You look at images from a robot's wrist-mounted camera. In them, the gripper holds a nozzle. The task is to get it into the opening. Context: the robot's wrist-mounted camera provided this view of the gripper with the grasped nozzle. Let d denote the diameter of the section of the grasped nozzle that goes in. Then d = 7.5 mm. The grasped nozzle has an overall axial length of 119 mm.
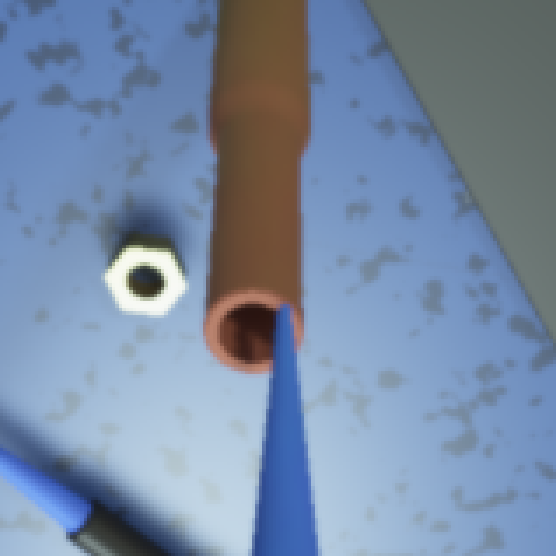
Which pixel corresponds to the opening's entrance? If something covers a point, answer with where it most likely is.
[253, 333]
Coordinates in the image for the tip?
[284, 309]
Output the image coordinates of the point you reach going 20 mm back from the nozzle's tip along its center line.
[284, 429]
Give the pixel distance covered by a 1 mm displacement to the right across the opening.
9.0
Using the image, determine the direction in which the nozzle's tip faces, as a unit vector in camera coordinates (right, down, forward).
[0.00, -0.72, 0.69]
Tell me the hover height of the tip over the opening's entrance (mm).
0.2
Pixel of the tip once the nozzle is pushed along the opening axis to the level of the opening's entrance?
[284, 308]
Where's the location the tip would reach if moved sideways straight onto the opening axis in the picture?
[253, 334]
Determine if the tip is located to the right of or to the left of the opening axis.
Right
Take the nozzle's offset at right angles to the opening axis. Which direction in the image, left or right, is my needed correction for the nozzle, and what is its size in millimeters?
Left, 3.4 mm
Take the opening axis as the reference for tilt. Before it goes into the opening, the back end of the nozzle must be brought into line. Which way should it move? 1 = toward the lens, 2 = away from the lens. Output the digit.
1
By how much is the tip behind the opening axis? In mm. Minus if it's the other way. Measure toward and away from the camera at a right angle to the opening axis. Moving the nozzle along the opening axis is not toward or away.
-3.3
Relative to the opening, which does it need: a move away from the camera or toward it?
away
